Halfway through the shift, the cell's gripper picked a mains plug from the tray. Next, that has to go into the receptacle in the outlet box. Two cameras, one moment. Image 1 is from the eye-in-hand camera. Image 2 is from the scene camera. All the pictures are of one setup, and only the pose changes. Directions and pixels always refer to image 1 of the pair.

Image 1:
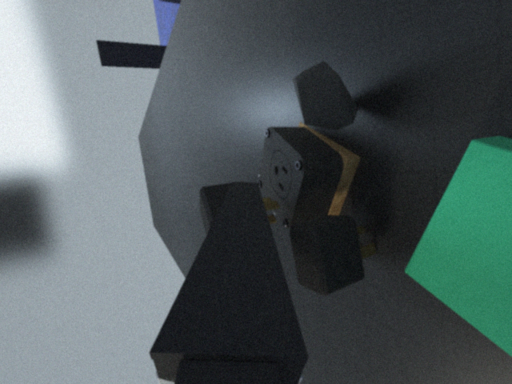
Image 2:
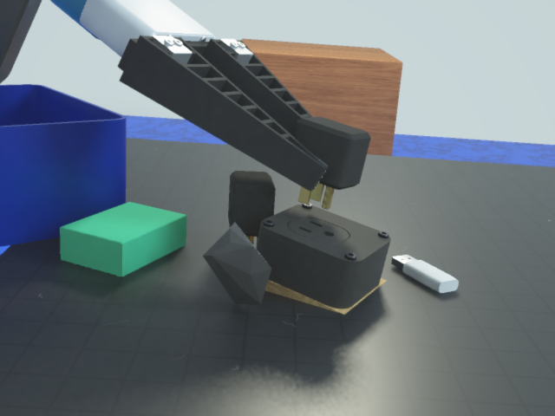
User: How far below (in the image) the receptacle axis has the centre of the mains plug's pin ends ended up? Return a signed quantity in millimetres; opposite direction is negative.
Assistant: 20.6
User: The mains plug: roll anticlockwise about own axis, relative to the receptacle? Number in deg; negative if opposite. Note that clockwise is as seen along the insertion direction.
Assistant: -5
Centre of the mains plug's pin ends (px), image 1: [273, 206]
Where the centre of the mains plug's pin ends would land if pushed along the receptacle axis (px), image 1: [282, 205]

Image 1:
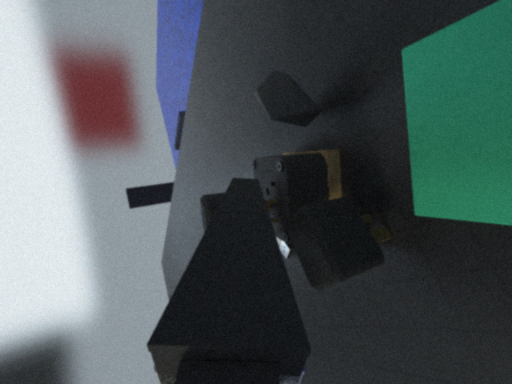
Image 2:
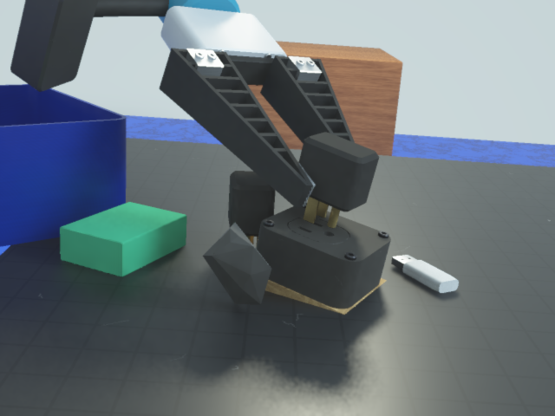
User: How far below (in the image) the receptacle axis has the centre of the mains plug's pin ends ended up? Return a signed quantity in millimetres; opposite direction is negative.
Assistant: 10.8
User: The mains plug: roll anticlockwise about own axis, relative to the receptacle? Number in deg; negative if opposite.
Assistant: -2
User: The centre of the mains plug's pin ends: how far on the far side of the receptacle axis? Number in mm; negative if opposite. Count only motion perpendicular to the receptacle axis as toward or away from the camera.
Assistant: -1.3
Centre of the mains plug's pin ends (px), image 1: [273, 208]
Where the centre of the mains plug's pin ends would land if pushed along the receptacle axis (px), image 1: [274, 208]

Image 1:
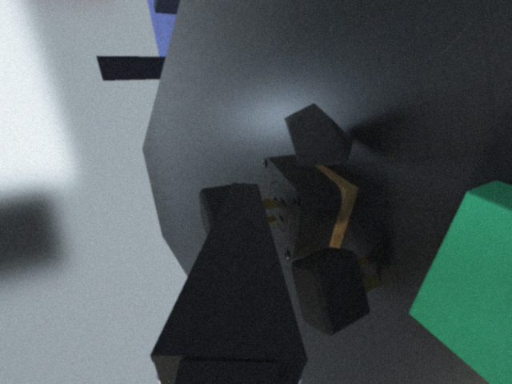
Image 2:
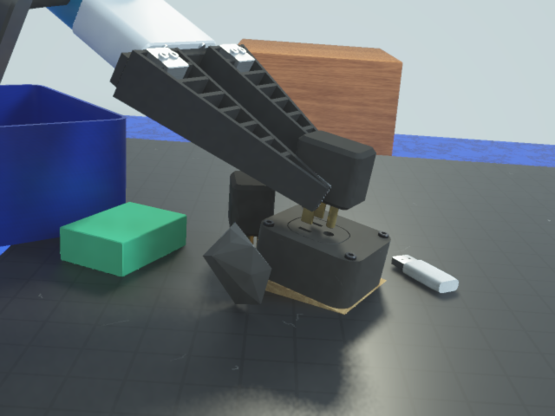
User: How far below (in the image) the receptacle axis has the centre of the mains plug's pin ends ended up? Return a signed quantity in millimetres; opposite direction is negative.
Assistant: 0.0
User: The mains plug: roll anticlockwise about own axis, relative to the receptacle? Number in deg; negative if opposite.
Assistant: 0
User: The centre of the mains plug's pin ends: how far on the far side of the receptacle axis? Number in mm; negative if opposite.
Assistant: 0.0
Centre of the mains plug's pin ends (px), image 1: [273, 206]
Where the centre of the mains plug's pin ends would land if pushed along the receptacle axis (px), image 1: [279, 205]

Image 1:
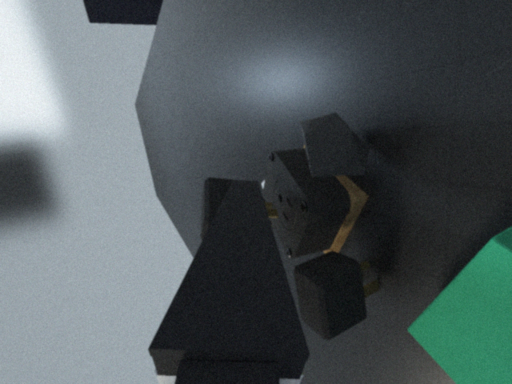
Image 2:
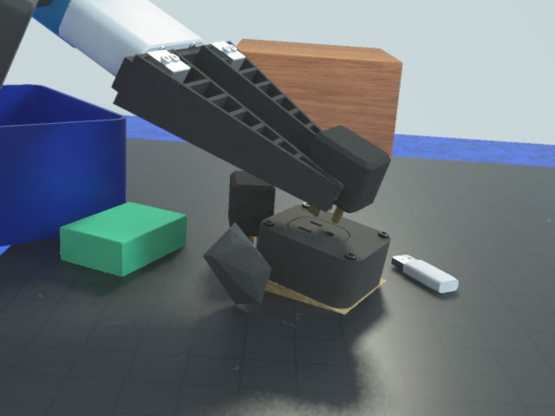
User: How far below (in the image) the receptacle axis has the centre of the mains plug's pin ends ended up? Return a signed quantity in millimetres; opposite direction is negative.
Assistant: 4.6
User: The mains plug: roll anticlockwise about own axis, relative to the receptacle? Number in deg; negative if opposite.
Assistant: -6
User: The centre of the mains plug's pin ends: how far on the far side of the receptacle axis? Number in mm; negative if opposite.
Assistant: 5.0
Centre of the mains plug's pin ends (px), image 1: [273, 213]
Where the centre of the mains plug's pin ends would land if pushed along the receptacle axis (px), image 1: [282, 211]

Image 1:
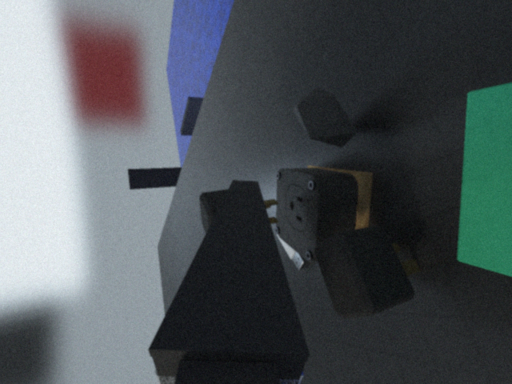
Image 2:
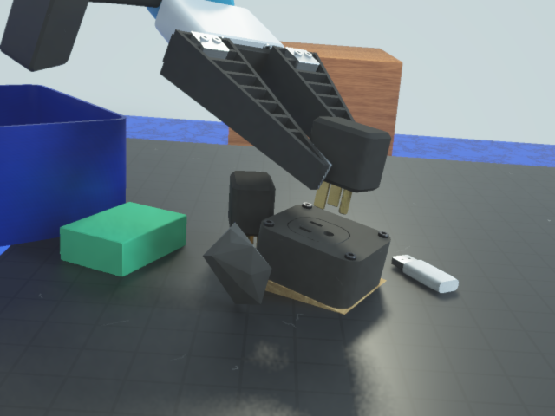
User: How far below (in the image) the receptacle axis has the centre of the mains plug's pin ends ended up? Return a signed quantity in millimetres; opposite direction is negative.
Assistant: -1.0
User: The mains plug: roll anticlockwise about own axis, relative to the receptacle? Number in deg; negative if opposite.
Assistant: -9
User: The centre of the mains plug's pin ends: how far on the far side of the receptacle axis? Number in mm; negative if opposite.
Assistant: 5.4
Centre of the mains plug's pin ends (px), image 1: [273, 207]
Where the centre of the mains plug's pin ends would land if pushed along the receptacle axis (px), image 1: [292, 206]
